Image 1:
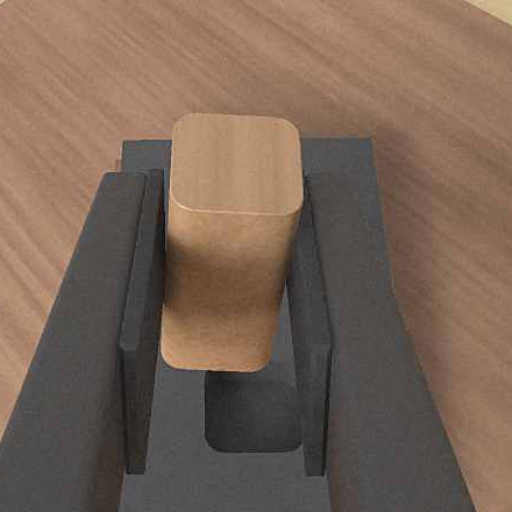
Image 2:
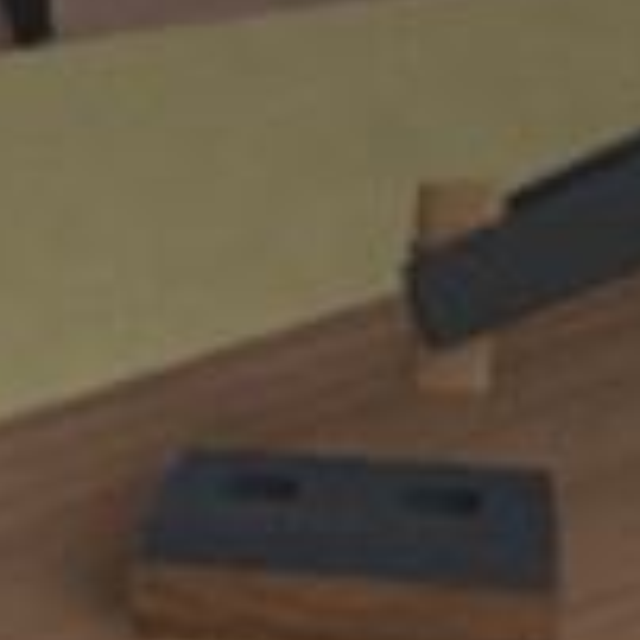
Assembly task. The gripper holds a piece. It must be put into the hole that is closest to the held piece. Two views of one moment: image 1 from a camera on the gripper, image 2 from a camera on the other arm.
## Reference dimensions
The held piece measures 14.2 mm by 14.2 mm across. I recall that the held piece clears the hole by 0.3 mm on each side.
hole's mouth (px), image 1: (253, 405)
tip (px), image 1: (215, 323)
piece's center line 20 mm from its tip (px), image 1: (227, 231)
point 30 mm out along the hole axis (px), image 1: (259, 299)
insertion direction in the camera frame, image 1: [0.01, 0.63, 0.77]
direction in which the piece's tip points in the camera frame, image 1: [-0.07, 0.66, 0.75]
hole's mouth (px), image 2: (439, 499)
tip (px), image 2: (447, 383)
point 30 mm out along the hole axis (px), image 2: (457, 333)
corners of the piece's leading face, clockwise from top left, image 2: (409, 375), (488, 377), (487, 392), (404, 390)
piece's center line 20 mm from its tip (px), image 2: (456, 262)
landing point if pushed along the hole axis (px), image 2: (434, 509)
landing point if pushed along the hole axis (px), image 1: (216, 400)
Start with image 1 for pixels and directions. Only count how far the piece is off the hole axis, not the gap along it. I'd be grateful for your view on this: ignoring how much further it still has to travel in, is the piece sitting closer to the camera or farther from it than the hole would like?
farther
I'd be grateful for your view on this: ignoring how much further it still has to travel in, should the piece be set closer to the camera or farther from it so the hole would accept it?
closer
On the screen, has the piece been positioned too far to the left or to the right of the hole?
It has been positioned too far to the left.
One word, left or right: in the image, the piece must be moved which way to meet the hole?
right
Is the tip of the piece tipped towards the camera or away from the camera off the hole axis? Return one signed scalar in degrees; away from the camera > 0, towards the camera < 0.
-2.2
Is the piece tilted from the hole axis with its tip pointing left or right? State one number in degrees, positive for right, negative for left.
-4.3
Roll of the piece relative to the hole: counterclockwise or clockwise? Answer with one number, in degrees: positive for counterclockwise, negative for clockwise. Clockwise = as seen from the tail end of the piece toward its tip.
-1.0
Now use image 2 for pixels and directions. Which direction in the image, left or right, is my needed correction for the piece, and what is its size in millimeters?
Right, 0.9 mm
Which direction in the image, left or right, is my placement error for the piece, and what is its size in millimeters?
Left, 0.9 mm
